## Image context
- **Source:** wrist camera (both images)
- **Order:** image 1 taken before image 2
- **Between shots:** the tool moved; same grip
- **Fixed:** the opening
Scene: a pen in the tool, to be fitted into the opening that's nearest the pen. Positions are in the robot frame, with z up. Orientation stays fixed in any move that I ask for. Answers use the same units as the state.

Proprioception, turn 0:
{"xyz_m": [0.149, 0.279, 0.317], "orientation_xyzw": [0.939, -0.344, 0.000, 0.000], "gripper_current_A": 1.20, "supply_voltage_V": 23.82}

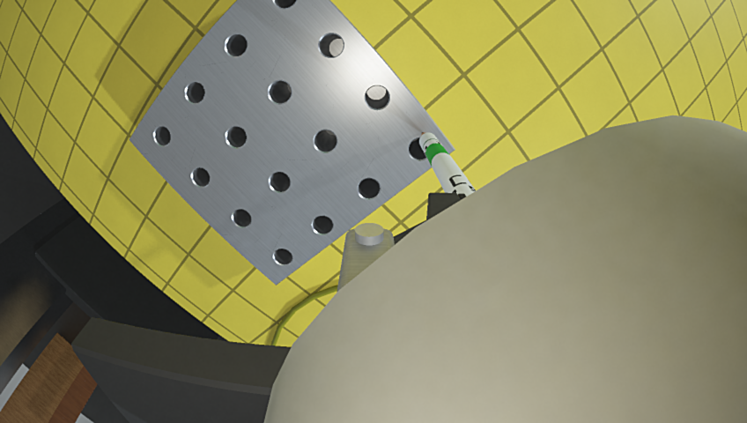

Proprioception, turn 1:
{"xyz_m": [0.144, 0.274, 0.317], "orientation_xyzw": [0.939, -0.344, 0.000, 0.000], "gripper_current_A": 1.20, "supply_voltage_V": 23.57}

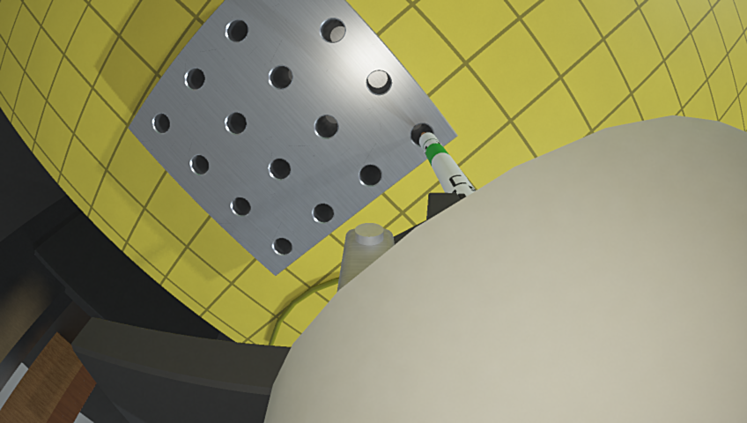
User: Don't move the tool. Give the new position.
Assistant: [0.144, 0.274, 0.317]
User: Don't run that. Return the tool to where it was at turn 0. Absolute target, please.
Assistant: [0.149, 0.279, 0.317]
